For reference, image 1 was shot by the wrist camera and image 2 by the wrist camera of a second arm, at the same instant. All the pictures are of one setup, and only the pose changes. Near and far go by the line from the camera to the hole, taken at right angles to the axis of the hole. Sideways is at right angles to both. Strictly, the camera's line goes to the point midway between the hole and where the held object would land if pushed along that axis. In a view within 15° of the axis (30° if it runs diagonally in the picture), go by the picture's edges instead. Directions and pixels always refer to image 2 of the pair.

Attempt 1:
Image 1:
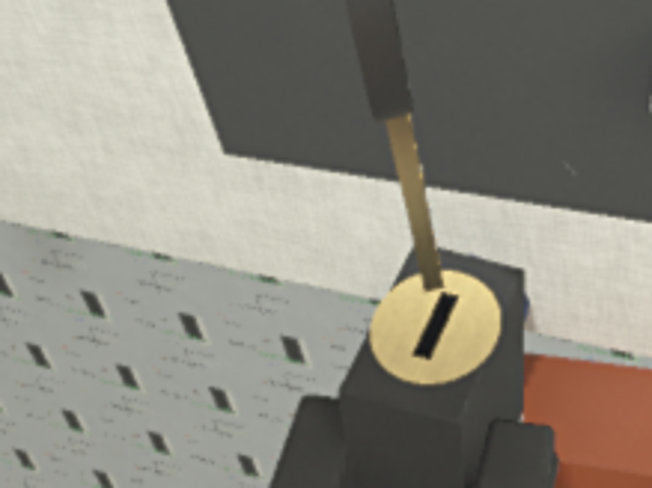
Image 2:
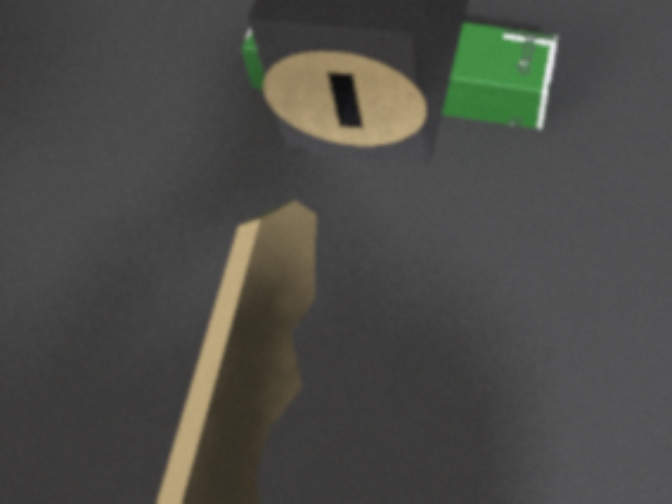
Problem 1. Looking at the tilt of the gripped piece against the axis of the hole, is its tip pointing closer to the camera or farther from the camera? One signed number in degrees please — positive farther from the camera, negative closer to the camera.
2.6

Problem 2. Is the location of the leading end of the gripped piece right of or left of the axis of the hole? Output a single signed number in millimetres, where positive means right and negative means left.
-1.1

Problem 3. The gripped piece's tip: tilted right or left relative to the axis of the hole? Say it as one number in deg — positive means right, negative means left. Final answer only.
-4.2
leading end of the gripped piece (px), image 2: (295, 211)

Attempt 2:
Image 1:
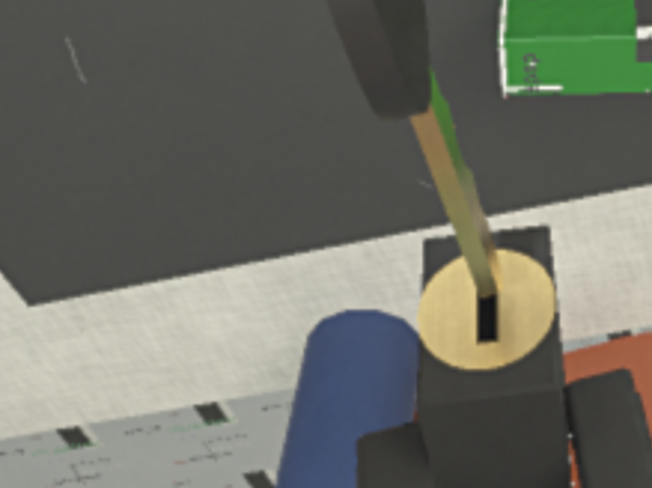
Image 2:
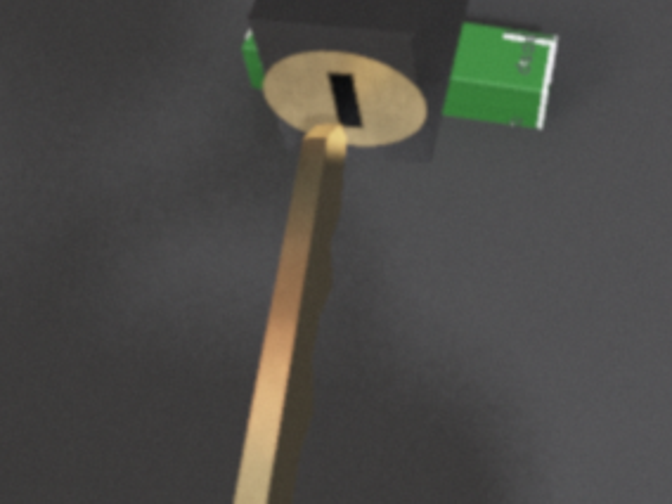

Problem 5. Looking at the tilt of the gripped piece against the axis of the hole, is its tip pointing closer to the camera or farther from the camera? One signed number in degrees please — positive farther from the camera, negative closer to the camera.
0.0

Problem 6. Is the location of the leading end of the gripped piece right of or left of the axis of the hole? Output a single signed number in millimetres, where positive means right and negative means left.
-0.3

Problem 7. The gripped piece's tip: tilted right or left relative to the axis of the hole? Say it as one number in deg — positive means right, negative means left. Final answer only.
-7.5
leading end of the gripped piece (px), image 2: (331, 131)

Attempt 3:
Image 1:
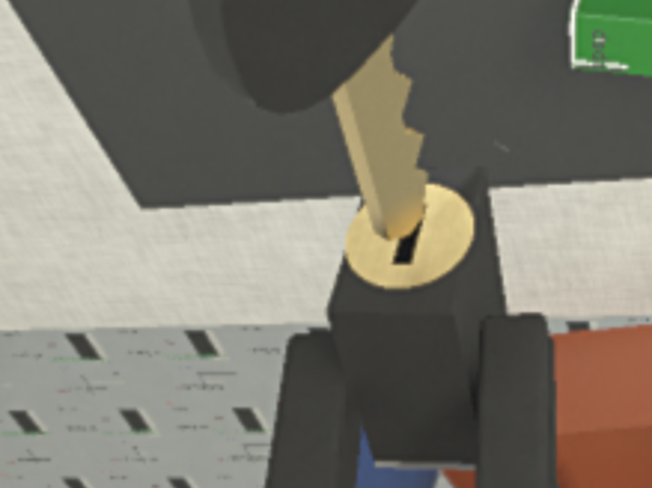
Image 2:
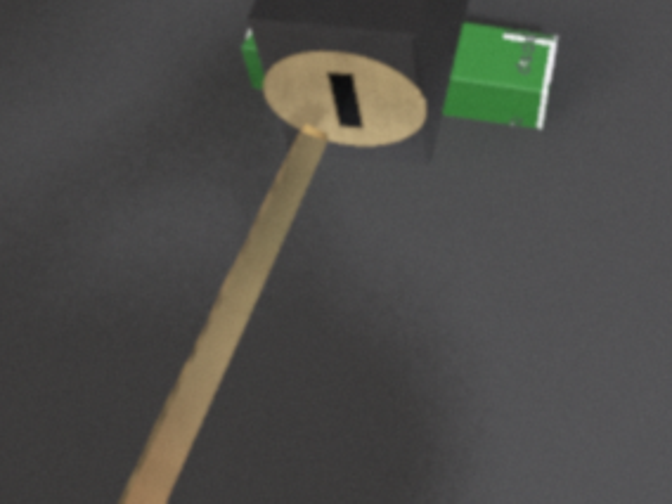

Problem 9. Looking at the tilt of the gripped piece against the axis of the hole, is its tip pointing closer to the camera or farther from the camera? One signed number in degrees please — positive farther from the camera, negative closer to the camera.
7.0

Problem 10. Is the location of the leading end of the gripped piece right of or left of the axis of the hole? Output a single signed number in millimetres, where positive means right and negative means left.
-1.8

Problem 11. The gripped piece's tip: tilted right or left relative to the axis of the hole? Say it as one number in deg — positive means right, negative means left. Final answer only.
4.8
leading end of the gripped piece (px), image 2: (311, 136)

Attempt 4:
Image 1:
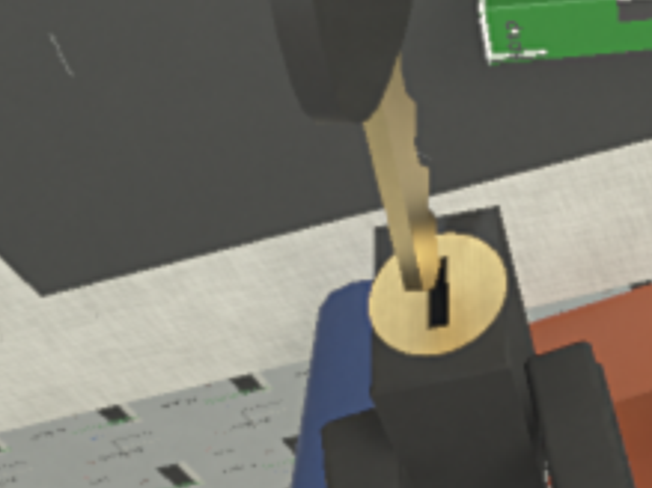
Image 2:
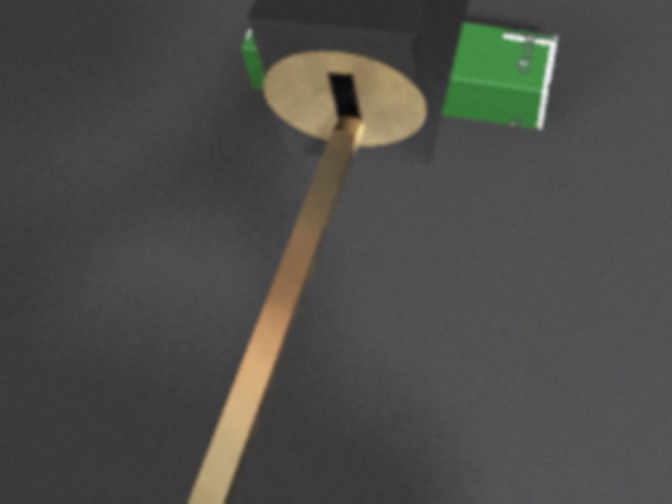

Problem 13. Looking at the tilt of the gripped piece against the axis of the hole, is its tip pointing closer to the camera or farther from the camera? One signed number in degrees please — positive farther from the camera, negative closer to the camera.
-2.9

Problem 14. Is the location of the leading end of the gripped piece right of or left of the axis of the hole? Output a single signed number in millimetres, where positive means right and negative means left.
1.1

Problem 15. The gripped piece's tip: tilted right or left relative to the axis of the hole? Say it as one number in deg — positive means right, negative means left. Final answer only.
2.5
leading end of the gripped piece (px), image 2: (351, 125)

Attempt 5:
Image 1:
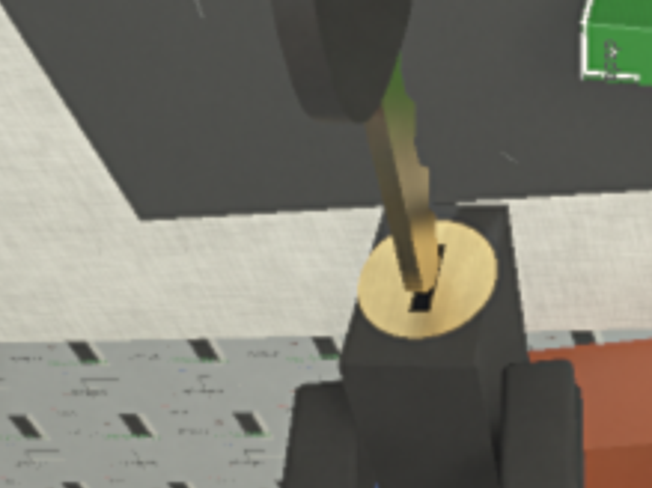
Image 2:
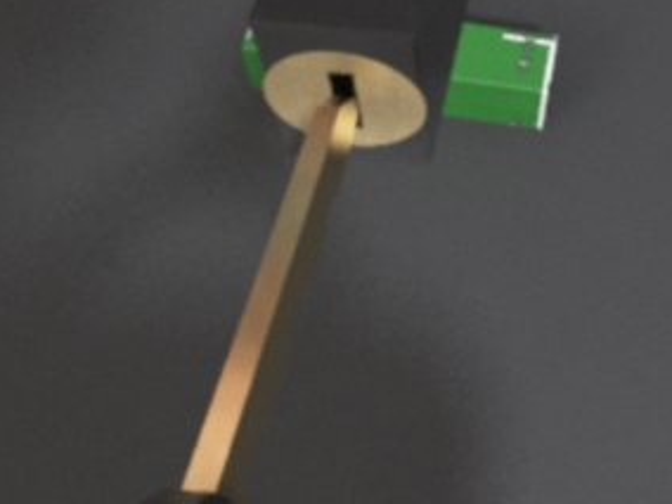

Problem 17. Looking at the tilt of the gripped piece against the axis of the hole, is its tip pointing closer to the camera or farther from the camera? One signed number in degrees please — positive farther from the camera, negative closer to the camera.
0.0

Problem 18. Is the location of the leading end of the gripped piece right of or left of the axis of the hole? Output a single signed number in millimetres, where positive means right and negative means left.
0.0

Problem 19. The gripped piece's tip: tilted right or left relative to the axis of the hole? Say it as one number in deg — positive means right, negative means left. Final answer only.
0.0
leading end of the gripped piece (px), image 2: (344, 104)
